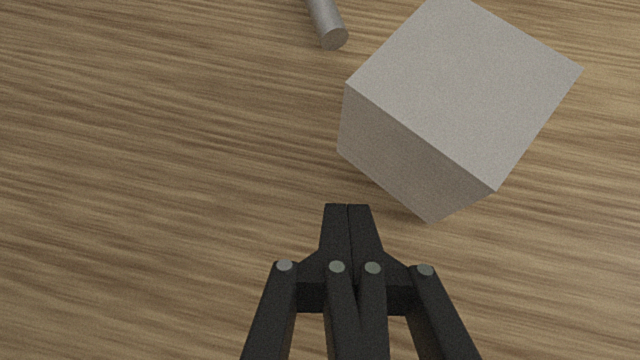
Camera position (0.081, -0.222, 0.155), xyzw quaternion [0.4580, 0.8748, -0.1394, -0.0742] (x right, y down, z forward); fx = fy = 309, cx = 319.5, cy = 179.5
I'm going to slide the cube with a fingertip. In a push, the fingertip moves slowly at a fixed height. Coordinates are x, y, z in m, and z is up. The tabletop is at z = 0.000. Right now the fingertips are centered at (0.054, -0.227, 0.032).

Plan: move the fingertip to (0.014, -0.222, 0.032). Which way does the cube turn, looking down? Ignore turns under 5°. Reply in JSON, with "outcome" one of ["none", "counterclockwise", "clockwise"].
{"outcome": "none"}

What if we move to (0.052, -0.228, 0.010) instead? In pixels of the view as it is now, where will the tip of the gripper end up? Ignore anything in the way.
(342, 221)

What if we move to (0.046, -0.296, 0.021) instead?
(233, 126)

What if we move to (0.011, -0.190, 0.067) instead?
(530, 149)

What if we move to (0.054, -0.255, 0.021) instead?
(292, 187)

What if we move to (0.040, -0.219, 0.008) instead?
(372, 211)
